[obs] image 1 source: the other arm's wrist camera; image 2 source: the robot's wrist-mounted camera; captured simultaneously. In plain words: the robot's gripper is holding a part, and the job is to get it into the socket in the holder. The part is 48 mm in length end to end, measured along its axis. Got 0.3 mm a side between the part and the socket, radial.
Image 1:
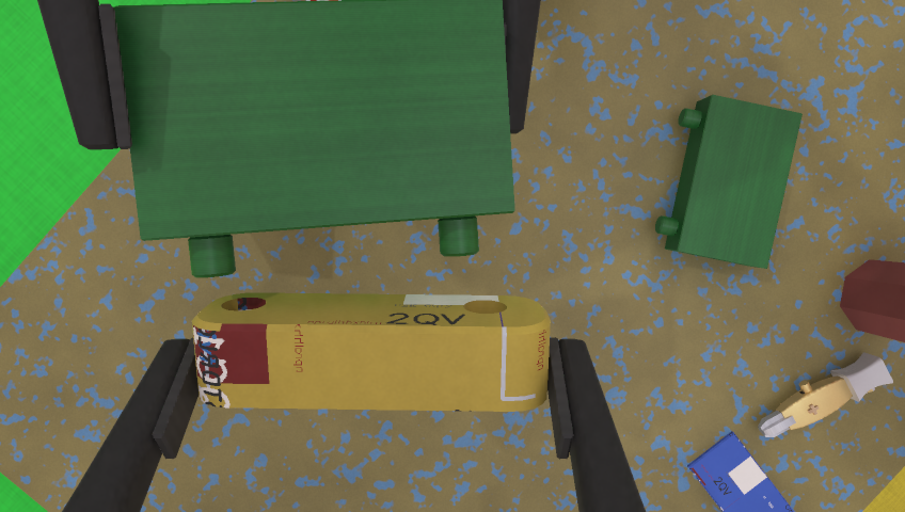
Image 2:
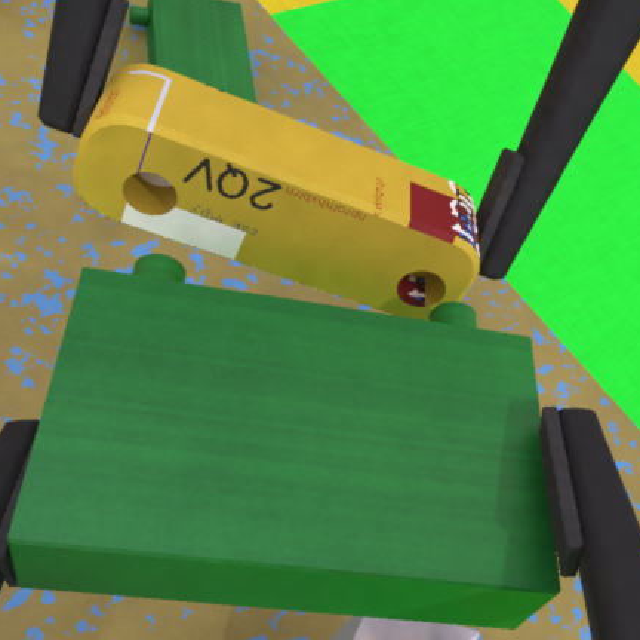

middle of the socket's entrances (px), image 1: (364, 305)
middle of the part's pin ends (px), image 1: (340, 264)
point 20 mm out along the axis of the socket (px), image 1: (361, 204)
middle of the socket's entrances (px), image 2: (291, 244)
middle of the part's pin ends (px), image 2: (311, 291)
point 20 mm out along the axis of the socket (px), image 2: (278, 331)
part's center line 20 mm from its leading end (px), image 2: (303, 400)
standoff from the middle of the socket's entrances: 8 mm
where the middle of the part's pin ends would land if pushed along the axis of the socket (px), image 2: (315, 259)
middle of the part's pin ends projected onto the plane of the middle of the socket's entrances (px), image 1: (341, 302)
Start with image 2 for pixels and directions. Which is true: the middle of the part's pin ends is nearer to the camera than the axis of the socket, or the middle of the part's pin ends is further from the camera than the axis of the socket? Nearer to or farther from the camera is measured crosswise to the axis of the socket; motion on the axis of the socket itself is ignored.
further
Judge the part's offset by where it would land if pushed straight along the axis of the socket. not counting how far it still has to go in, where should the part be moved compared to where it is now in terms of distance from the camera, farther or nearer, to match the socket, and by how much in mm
nearer, 3 mm
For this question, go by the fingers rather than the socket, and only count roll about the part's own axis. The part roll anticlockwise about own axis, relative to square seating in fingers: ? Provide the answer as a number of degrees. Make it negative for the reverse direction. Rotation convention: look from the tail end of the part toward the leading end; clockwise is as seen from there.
-16
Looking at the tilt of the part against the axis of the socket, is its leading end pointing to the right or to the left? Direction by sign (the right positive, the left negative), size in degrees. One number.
-2
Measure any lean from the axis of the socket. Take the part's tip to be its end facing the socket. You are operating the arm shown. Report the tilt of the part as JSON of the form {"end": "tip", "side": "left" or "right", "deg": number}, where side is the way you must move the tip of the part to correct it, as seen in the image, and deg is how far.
{"end": "tip", "side": "right", "deg": 2}
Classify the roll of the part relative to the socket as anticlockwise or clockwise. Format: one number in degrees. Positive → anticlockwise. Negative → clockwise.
10
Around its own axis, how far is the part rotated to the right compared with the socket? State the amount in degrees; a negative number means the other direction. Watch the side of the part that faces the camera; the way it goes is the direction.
-10
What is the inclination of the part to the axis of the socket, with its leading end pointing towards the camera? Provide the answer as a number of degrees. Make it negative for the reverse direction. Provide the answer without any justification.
9
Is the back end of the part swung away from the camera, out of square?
Yes
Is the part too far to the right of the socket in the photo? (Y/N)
Y
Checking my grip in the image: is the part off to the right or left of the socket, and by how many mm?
Right, 4 mm
